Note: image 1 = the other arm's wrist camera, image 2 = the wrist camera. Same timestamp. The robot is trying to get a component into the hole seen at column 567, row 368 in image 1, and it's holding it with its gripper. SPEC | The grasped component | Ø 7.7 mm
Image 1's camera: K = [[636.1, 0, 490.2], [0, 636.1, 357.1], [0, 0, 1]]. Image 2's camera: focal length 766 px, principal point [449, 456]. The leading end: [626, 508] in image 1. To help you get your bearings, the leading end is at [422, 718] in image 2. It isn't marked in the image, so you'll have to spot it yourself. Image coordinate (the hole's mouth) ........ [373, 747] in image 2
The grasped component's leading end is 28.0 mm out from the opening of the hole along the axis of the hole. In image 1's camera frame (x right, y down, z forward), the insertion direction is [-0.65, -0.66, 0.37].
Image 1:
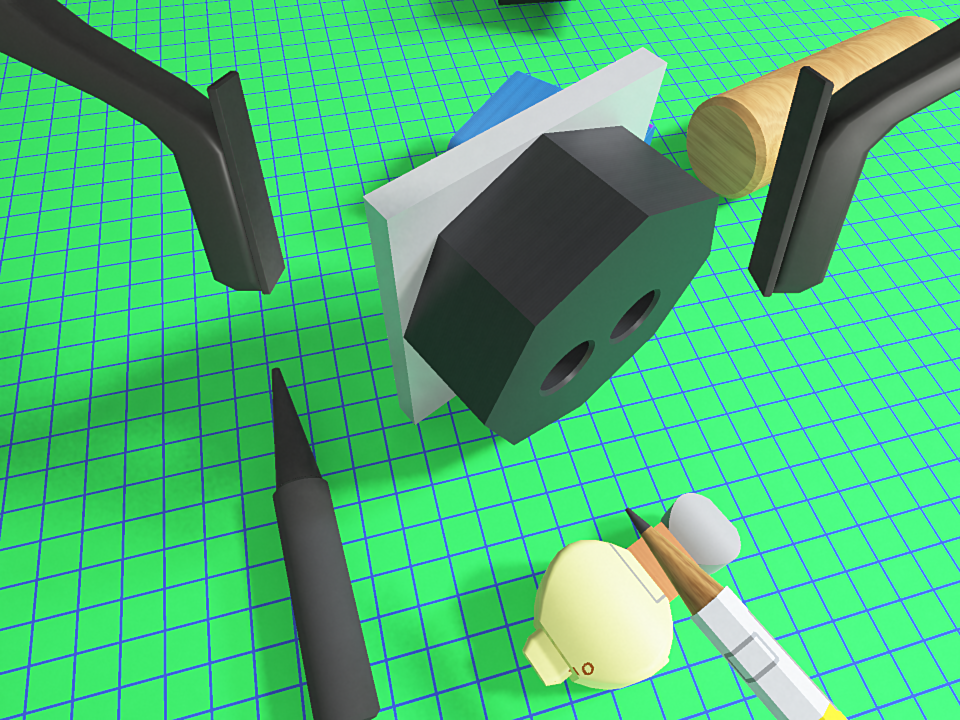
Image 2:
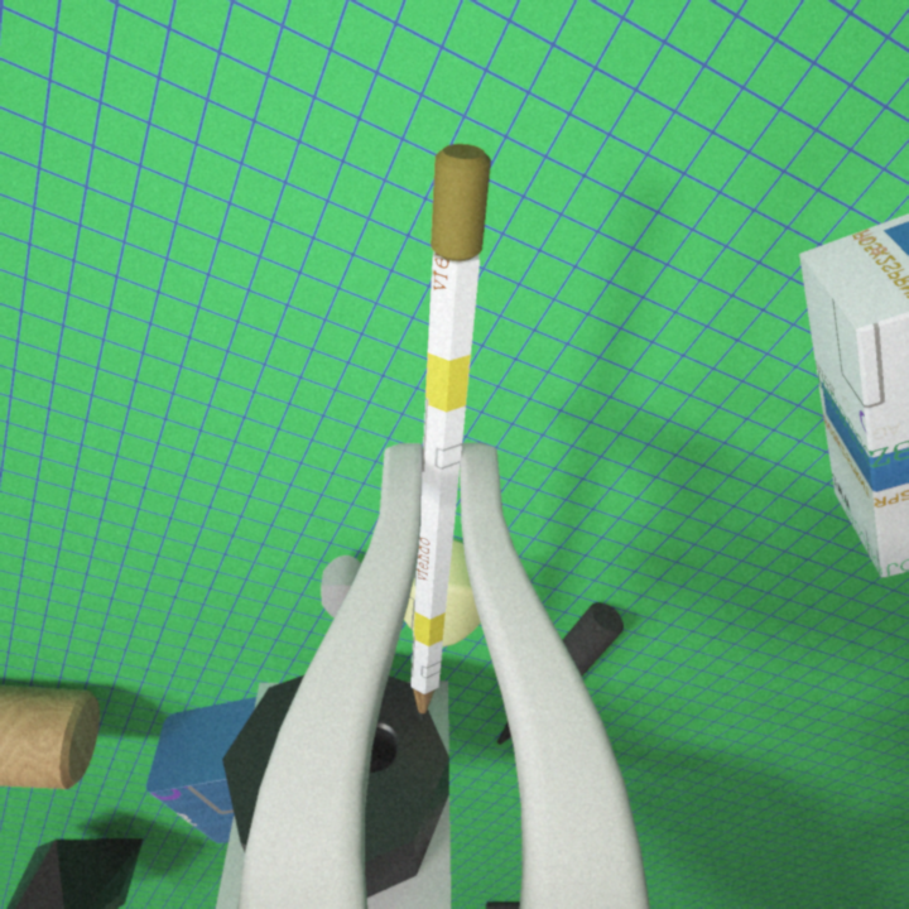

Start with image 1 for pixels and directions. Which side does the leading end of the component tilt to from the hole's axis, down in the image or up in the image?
Up

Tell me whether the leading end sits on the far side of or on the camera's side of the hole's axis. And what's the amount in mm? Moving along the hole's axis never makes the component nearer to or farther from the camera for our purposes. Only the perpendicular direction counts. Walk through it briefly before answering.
Image 1: leading end at [626, 508], hole at [567, 368]
Image 2: leading end at [422, 718], hole at [373, 747]
Let g be the gap along the axis, d the offset away from image 1's camera, and s the offset downward in image 1
s ≈ 10.5 mm
In image 1 it looks 23.2 mm out along the axis: 0.96 g + 0.28 d - 0.01 s = 23.2
In image 2 it looks 4.8 mm out along the axis: 0.47 g + 0.85 d + 0.23 s = 4.8
Solving: g = 28.0 mm, d = -12.7 mm
=> Camera's side, 12.7 mm

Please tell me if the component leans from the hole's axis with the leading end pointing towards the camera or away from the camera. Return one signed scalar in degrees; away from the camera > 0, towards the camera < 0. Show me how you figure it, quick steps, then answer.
If it were straight, the component would be seen about 86° from end-on
It's seen about 84° from end-on
Its tail end leans 86 - 84 = 2° towards the camera, so its leading end points away from the camera
=> 2
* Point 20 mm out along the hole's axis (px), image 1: [641, 439]
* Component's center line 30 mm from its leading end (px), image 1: [765, 667]
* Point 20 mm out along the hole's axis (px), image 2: [369, 711]
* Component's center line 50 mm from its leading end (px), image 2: [430, 600]
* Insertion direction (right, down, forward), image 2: [0.00, 0.74, 0.67]
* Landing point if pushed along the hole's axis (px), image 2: [424, 768]
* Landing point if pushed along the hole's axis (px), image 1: [515, 394]
